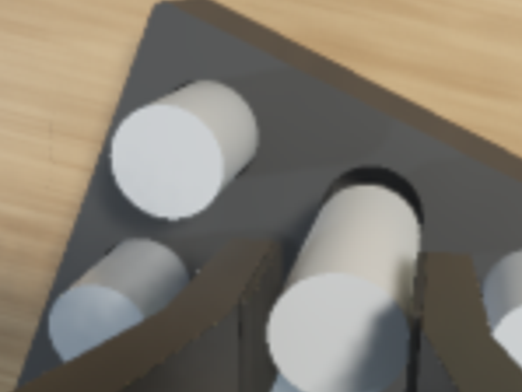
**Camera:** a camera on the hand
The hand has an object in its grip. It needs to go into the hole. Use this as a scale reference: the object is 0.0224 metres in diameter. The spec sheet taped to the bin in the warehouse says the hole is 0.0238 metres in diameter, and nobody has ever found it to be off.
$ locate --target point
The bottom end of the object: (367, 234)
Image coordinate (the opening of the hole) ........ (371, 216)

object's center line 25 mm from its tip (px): (355, 278)
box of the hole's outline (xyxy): [319, 166, 423, 265]
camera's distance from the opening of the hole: 18.5 cm
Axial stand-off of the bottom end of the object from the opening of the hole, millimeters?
Hard to tell at this size: probably 7 to 27 mm. A closer look would help.
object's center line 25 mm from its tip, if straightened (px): (355, 277)
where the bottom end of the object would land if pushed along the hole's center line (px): (372, 216)
